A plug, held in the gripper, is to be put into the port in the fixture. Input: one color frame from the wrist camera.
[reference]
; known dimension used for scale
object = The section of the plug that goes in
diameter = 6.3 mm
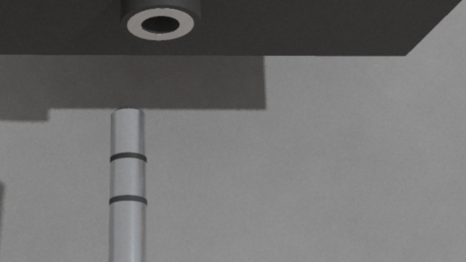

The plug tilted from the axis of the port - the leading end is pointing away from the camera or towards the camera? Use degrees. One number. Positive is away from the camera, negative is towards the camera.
5

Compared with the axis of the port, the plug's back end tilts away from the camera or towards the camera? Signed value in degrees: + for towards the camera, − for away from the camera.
5

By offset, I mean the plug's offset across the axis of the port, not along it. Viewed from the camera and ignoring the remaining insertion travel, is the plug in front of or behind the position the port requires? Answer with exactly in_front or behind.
in_front

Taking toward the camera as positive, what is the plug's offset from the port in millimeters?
0.9 mm

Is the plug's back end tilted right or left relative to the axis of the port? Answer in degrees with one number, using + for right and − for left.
0

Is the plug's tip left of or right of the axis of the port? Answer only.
Left

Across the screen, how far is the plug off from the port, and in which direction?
5.7 mm to the left
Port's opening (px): (160, 25)
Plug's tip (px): (128, 111)
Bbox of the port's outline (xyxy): [141, 15, 179, 33]
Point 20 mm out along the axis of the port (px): (160, 129)
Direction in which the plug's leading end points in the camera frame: [0.02, -0.95, 0.32]
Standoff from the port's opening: 17.0 mm
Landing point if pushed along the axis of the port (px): (129, 23)
